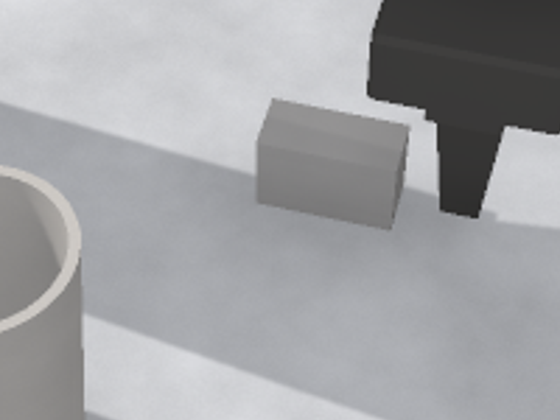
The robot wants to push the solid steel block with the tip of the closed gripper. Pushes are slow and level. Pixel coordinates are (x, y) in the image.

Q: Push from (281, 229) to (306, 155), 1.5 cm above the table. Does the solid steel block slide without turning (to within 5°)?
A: No
